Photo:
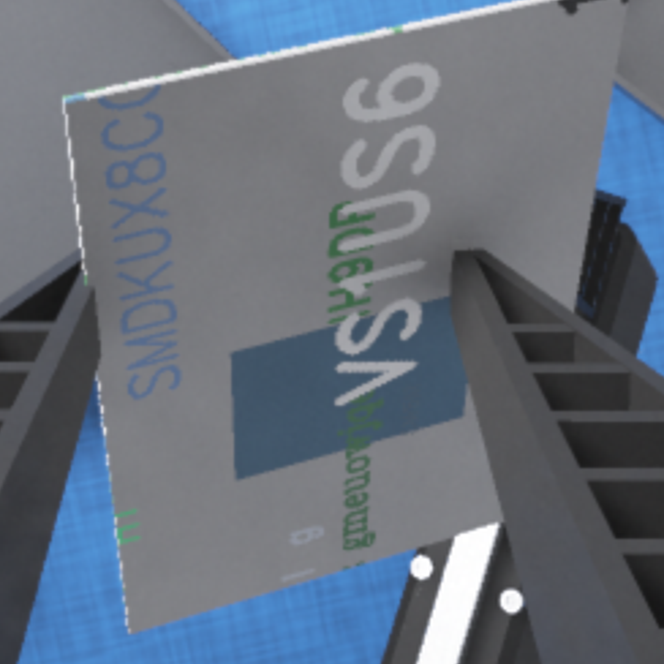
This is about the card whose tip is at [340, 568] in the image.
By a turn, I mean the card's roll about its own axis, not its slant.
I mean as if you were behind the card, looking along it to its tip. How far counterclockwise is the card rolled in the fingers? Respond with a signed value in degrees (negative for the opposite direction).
+18
